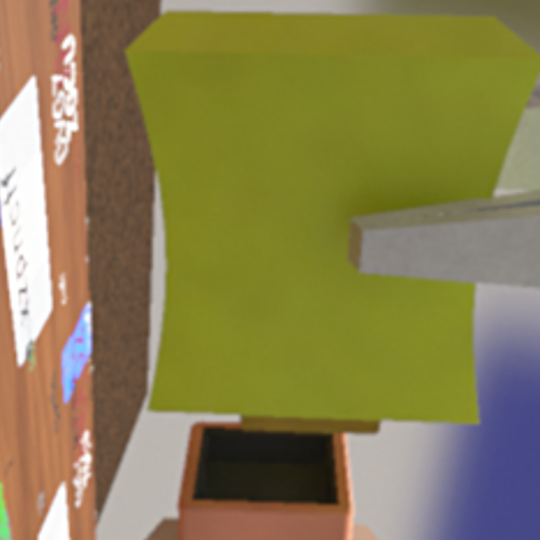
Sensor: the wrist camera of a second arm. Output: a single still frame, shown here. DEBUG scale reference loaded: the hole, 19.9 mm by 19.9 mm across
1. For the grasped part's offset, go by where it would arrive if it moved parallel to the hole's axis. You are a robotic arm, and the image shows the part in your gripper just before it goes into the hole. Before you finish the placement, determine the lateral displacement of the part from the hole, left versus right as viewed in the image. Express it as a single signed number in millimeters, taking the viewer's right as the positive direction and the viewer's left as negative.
+6 mm

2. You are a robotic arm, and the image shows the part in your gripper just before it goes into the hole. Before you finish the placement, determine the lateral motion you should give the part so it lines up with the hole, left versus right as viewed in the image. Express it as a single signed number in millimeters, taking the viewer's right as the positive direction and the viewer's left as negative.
-6 mm

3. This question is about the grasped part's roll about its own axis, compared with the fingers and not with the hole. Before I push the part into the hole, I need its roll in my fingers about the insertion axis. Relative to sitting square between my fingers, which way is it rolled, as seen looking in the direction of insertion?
Clockwise
